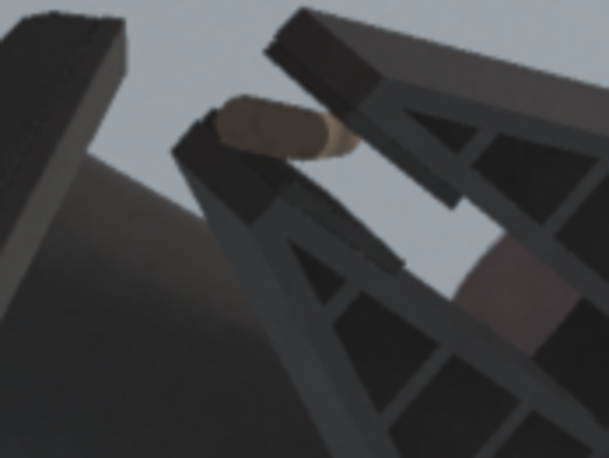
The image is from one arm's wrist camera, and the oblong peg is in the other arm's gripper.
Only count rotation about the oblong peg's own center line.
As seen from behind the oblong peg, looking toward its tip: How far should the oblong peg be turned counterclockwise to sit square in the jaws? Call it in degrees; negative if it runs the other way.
+28
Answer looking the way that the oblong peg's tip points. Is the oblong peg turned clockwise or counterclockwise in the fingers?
Clockwise
